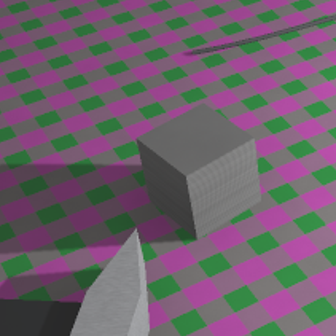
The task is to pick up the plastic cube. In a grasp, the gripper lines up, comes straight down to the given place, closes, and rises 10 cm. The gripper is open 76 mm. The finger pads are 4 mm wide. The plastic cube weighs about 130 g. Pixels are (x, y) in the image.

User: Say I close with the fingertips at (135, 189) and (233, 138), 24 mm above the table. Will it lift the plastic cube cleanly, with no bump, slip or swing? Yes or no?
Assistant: Yes
